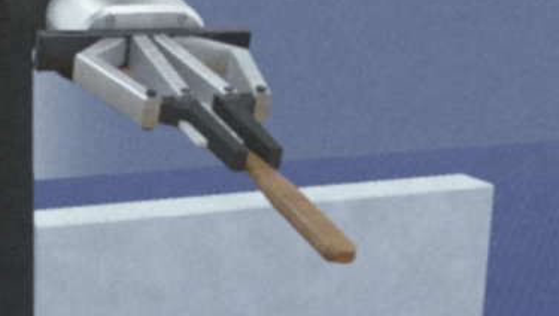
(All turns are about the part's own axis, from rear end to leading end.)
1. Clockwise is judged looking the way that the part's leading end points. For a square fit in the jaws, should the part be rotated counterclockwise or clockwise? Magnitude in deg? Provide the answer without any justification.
5° clockwise
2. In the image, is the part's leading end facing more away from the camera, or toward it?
toward
